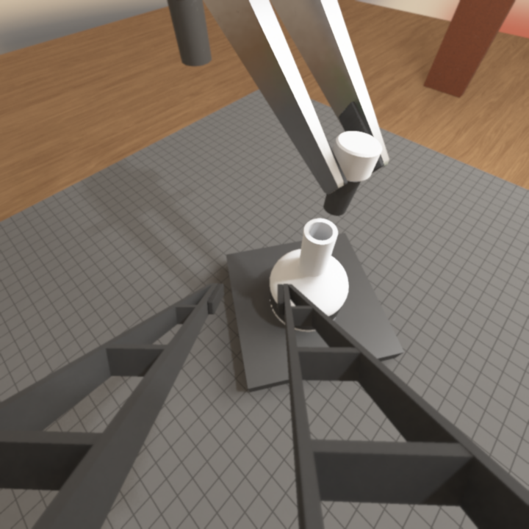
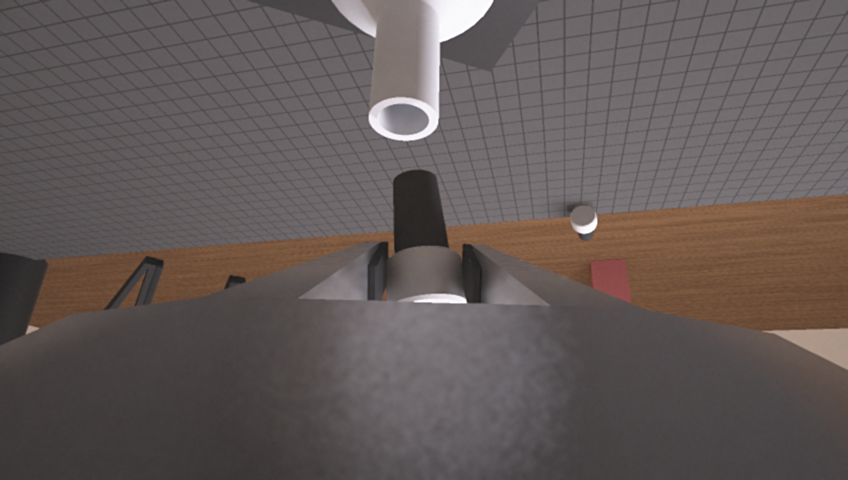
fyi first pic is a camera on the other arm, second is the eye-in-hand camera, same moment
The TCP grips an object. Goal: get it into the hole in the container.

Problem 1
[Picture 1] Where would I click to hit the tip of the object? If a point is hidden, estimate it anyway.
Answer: (334, 208)

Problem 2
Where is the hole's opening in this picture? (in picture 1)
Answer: (320, 231)

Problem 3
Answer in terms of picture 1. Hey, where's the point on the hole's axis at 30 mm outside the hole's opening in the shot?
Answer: (328, 197)

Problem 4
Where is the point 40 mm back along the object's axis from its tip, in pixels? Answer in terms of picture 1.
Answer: (358, 145)

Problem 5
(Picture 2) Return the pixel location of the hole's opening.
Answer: (403, 120)

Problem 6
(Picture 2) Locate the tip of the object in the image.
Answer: (415, 181)

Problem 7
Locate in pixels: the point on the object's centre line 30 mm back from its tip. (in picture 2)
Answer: (423, 271)

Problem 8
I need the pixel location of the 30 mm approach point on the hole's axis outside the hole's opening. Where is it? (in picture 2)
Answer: (399, 202)

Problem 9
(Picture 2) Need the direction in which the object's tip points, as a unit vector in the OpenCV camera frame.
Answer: [-0.09, -0.91, 0.40]

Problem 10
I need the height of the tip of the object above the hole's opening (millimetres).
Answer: 21.2 mm

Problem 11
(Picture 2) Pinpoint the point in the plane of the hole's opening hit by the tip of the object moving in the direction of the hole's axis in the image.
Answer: (417, 125)

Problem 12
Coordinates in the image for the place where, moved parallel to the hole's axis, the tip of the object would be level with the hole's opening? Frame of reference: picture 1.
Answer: (328, 230)

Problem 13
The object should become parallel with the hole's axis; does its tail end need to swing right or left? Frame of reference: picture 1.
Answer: Left

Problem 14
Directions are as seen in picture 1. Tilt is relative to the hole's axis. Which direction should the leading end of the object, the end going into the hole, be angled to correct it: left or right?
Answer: right

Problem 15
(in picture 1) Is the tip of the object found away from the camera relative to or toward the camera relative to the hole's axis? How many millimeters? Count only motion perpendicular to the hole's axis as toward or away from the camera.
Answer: Away, 1.7 mm

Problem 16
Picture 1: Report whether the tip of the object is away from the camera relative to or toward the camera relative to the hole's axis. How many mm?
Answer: Away, 1.7 mm

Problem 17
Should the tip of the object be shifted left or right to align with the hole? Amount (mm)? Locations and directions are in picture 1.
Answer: Left, 4.8 mm

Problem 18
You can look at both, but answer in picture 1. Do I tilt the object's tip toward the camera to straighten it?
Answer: No.

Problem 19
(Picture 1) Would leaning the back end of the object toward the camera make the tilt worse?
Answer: No
